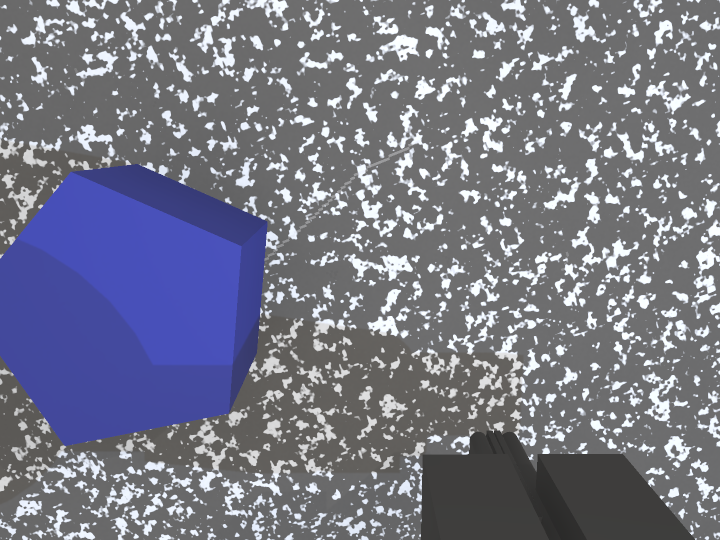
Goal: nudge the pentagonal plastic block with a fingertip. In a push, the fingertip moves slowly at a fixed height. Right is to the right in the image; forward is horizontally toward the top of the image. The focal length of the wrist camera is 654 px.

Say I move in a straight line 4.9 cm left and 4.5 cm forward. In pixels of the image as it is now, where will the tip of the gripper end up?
(227, 238)

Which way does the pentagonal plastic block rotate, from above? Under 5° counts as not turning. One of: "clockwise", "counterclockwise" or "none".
counterclockwise

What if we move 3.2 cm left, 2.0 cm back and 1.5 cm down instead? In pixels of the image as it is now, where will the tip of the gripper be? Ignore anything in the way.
(328, 518)

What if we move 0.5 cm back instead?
(490, 492)
